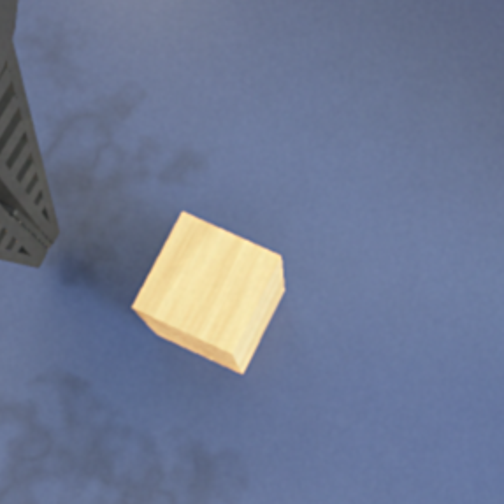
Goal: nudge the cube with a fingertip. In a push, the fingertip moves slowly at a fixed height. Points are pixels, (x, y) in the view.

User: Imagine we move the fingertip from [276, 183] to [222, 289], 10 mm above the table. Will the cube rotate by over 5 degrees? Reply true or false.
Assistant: false
